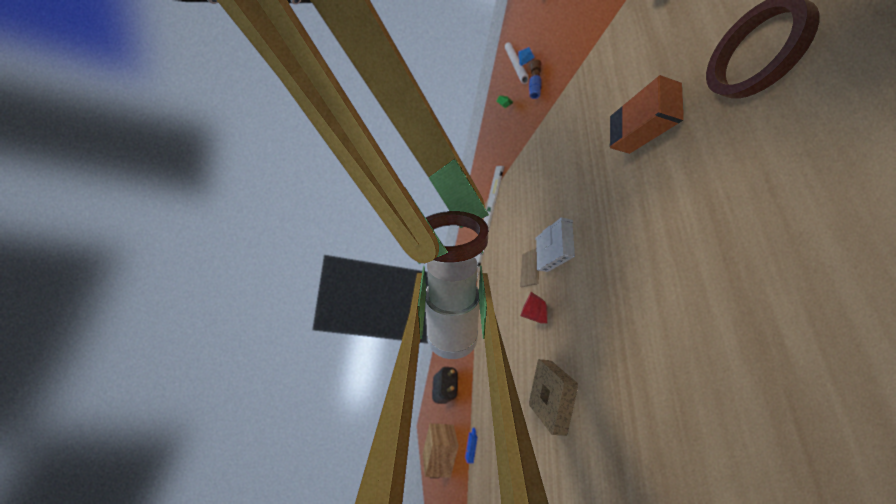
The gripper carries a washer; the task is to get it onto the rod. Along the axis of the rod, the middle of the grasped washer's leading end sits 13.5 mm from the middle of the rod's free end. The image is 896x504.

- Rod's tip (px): [452, 263]
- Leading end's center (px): [451, 240]
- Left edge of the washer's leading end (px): [415, 241]
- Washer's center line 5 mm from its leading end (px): [451, 230]
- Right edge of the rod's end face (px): [477, 263]
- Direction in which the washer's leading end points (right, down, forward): [0.04, 0.81, 0.59]
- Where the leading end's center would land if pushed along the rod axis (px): [451, 264]
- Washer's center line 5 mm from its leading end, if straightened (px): [451, 230]

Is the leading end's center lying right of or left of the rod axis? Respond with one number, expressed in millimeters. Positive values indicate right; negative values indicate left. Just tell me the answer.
-0.3

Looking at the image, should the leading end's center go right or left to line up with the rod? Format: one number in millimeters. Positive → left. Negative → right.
-0.3

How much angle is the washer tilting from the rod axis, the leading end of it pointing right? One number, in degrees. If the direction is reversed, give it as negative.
2

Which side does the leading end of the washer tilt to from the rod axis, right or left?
Right
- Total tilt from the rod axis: 3°
